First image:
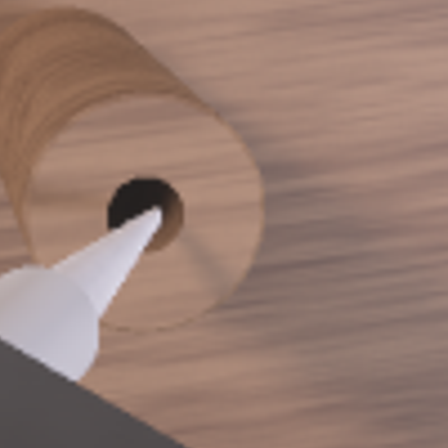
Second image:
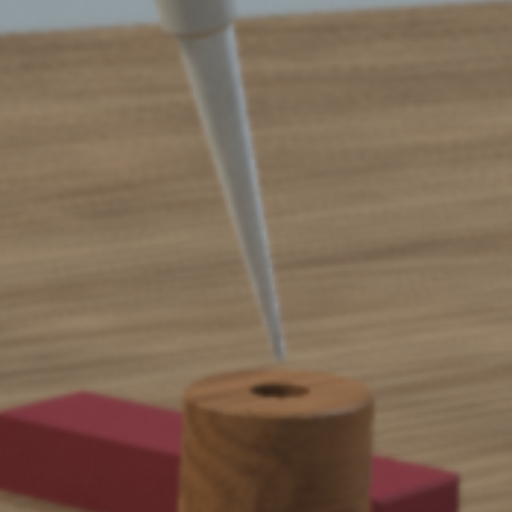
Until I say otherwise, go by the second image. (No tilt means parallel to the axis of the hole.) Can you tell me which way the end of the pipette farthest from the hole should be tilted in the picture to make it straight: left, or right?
Right
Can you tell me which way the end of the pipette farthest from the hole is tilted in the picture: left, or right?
Left
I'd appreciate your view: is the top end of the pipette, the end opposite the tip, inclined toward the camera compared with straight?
Yes
